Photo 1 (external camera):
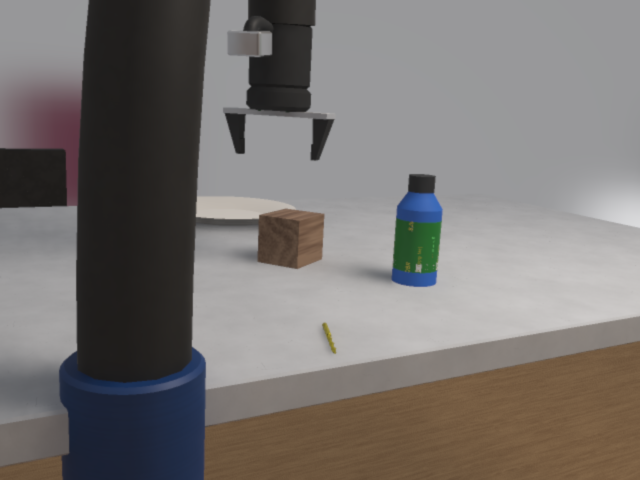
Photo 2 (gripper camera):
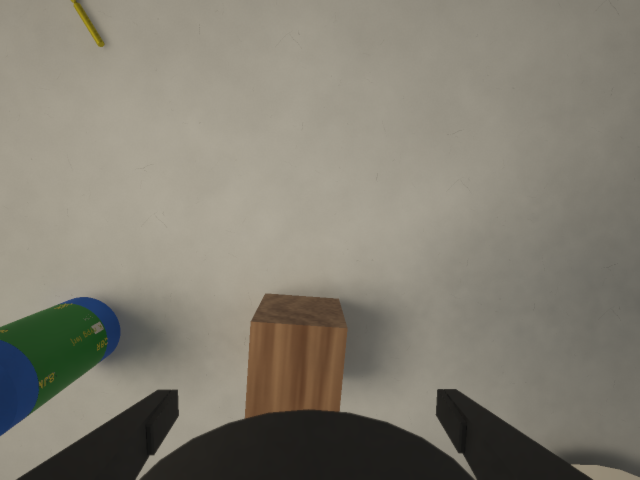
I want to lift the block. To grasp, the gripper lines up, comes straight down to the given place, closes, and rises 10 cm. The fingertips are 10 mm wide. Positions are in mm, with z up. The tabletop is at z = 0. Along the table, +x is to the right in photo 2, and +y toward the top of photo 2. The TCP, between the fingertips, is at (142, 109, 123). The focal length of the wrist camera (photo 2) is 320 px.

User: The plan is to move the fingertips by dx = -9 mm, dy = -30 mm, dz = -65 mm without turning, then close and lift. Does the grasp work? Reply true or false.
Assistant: false
